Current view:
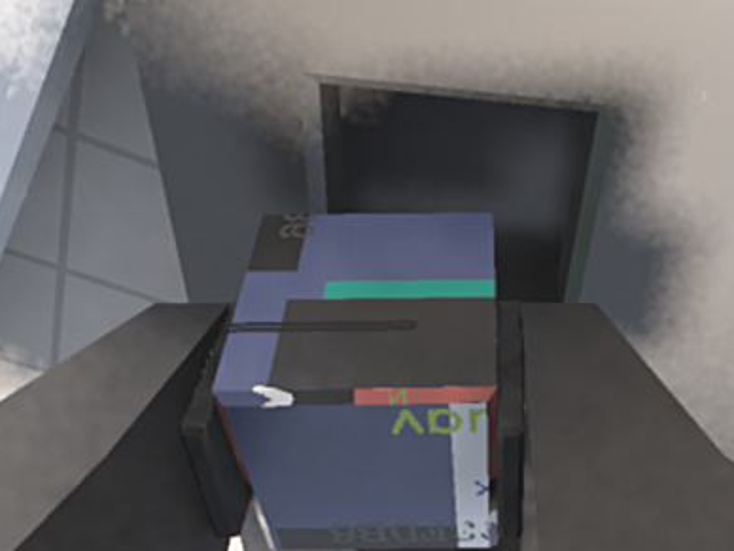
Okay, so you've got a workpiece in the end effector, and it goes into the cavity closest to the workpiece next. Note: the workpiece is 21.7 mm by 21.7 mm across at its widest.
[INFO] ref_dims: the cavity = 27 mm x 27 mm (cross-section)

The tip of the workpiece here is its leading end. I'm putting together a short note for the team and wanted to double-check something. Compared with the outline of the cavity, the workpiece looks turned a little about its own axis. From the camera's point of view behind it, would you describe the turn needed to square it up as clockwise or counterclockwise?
Clockwise

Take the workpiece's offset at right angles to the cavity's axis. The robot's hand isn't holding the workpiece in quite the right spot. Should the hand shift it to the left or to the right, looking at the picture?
It should shift it to the right.

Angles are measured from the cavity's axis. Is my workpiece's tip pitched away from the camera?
No.

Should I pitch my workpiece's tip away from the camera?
Yes.

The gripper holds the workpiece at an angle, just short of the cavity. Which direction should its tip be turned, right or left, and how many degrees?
Right, 3 degrees

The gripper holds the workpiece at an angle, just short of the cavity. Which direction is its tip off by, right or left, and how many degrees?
Left, 3 degrees

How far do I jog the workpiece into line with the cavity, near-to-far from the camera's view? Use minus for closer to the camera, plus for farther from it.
-6 mm
